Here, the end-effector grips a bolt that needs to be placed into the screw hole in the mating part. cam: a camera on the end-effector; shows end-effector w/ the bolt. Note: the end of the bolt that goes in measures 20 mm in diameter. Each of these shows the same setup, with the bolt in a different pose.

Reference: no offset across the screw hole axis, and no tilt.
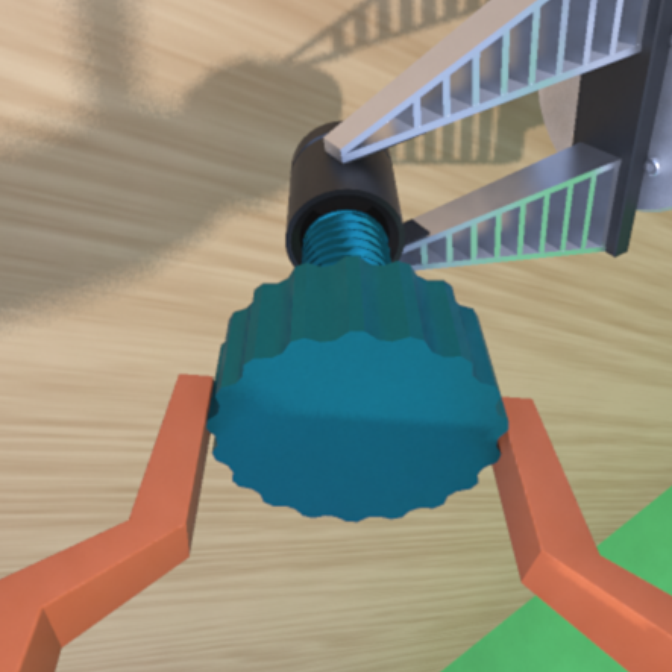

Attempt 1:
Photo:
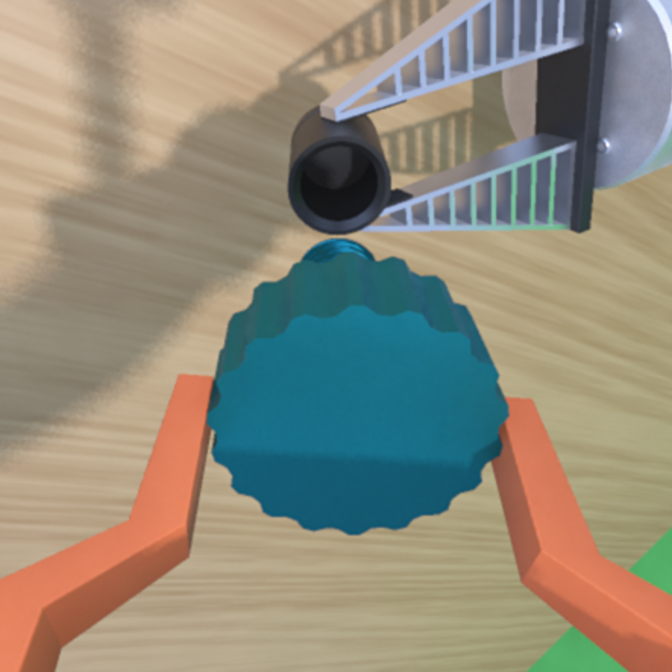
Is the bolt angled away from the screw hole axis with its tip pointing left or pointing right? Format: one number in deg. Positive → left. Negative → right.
1

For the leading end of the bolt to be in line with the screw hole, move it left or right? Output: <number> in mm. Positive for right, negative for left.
2.7

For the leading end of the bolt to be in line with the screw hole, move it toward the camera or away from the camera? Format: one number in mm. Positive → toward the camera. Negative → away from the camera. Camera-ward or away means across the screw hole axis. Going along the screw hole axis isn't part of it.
10.7
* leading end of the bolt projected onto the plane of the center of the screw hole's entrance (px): (333, 225)

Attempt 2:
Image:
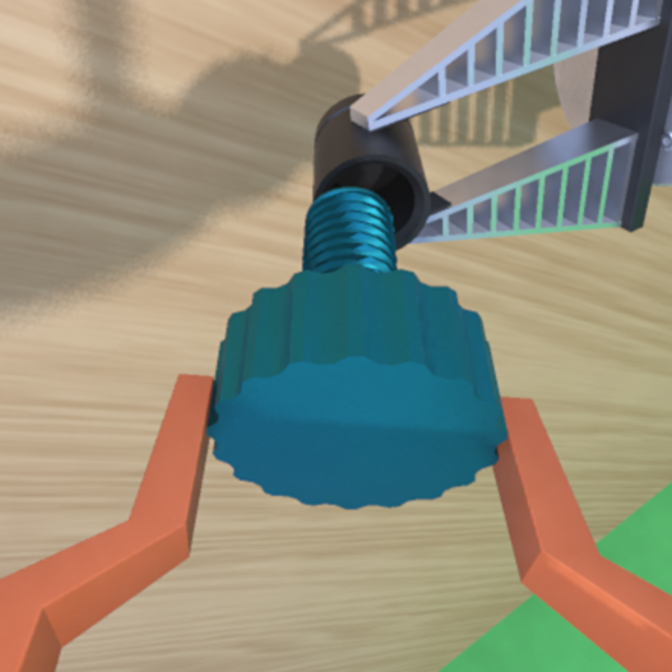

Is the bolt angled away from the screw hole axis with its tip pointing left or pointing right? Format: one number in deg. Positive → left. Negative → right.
-2

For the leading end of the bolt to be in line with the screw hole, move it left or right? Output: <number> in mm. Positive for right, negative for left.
5.4

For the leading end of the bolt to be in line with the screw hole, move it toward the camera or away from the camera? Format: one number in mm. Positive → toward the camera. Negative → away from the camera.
-3.4
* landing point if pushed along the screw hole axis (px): (346, 199)

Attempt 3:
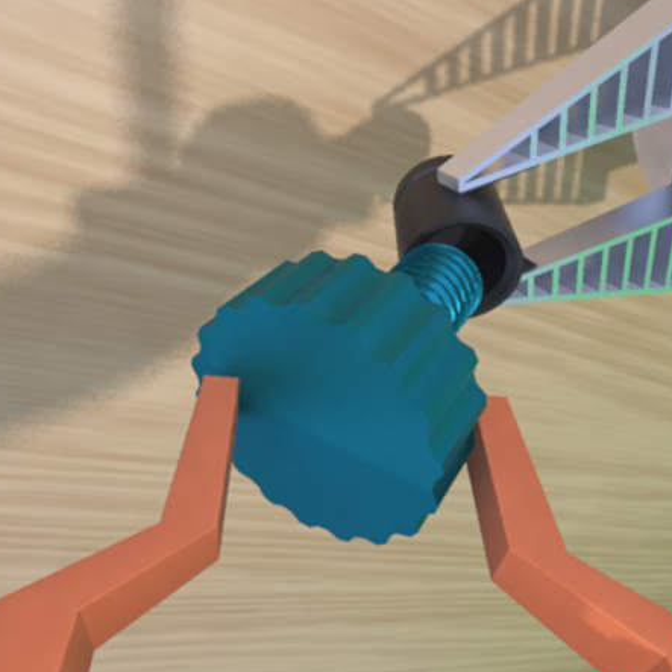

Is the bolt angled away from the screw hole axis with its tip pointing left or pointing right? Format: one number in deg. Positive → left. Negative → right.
-27

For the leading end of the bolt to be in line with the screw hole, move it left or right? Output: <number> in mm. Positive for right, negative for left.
4.6

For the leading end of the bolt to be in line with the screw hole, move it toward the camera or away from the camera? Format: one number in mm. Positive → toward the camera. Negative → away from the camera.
-2.0
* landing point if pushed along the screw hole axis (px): (438, 268)

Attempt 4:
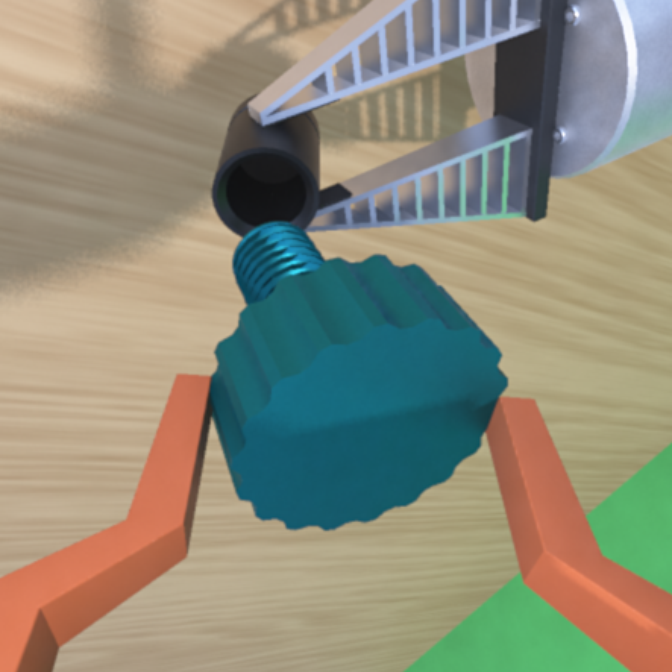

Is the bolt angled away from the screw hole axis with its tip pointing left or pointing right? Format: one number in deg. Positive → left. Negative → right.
20

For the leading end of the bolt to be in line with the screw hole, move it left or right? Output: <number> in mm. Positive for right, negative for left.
-3.3

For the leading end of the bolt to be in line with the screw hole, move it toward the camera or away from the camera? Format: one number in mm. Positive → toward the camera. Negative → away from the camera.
1.8
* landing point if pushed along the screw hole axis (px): (277, 205)
